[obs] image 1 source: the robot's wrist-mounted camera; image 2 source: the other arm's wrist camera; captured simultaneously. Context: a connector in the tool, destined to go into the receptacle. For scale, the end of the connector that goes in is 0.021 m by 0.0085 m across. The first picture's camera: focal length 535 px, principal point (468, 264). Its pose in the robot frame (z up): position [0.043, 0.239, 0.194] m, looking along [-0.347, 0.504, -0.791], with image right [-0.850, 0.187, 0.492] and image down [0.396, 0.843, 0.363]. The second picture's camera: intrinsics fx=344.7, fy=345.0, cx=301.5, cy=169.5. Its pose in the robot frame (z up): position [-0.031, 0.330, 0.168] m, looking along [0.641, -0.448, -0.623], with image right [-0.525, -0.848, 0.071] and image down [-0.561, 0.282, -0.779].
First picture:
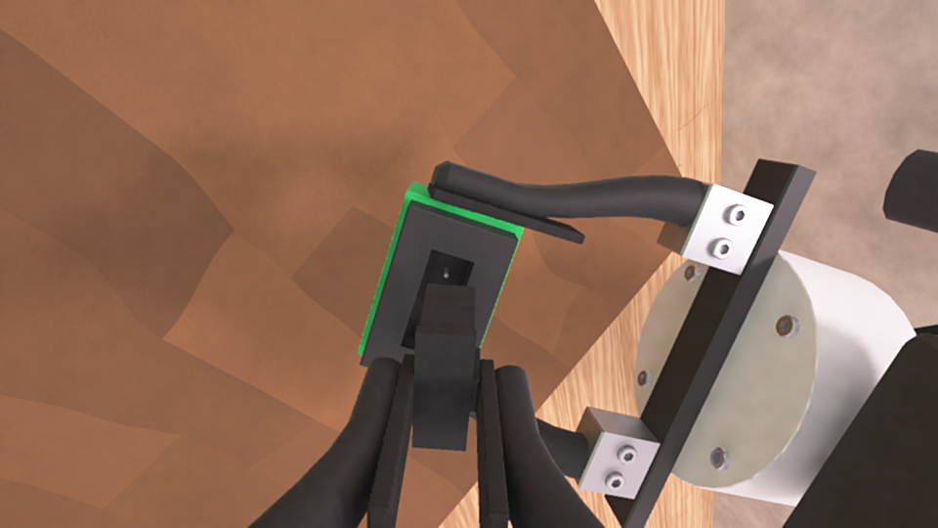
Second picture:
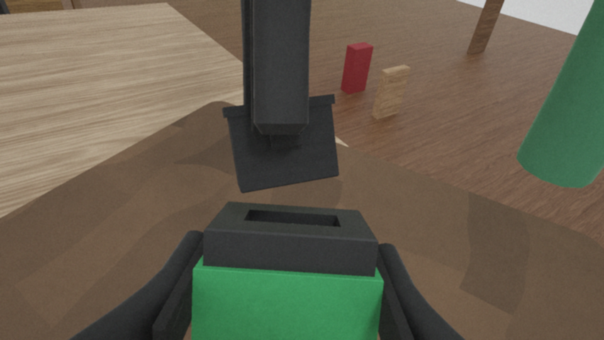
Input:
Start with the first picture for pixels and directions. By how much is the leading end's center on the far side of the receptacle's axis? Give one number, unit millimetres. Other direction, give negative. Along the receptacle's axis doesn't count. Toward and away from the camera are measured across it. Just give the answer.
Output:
+2

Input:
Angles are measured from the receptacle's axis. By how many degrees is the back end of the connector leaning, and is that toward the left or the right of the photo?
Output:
2°, toward the left.

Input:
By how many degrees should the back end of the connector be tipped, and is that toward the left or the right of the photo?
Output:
2°, toward the right.

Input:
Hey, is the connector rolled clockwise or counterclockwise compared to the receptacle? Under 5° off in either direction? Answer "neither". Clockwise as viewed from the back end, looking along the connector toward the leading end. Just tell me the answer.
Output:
counterclockwise

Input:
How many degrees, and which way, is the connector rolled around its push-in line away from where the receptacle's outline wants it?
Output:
14° counterclockwise.

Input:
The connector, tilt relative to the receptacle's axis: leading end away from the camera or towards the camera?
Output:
towards

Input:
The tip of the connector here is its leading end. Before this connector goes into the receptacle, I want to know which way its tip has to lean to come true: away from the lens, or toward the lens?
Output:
Away from the lens
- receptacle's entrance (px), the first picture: (436, 305)
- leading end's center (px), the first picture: (448, 334)
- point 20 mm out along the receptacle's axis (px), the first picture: (432, 345)
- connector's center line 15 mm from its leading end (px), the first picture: (443, 386)
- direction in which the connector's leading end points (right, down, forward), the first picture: [0.02, -0.43, 0.90]
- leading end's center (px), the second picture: (287, 181)
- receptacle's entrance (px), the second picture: (292, 217)
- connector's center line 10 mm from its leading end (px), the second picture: (281, 135)
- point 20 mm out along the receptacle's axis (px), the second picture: (298, 131)
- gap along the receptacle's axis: 9 mm
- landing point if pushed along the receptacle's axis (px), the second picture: (284, 221)
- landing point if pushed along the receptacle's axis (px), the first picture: (449, 317)

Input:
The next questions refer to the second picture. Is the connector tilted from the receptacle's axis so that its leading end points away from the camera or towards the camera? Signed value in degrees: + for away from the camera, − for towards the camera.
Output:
+1
